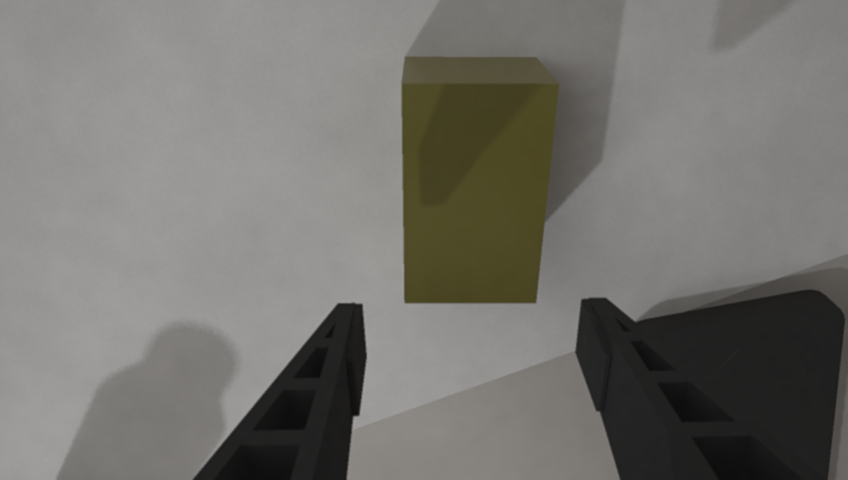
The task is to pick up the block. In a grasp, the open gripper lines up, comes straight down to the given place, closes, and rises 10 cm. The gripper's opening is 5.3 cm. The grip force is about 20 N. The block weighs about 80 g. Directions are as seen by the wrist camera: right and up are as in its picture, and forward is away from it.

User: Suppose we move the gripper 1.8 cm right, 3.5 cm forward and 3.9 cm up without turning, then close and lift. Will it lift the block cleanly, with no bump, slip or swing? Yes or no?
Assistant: No

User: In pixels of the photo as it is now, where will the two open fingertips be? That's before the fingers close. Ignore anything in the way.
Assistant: (435, 187) and (609, 183)

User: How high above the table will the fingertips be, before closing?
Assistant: 1.5 cm
